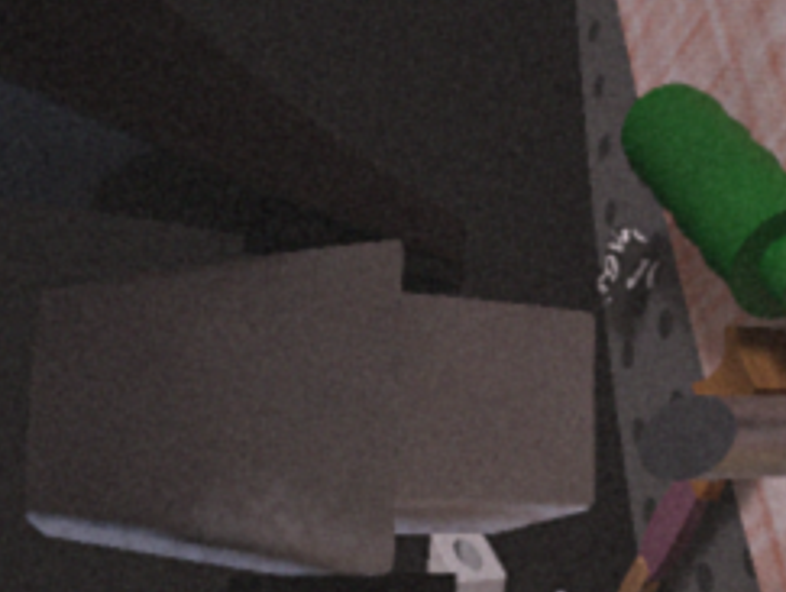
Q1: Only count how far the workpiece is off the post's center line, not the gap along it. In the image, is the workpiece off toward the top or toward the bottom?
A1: Top

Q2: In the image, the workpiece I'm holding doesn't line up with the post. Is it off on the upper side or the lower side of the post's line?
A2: upper

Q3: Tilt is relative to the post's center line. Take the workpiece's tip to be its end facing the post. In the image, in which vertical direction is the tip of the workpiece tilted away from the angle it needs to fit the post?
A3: Down

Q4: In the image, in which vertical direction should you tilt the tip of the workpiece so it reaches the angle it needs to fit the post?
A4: Up

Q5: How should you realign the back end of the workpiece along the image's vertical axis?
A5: Tilt it down

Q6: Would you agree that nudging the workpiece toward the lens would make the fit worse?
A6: No
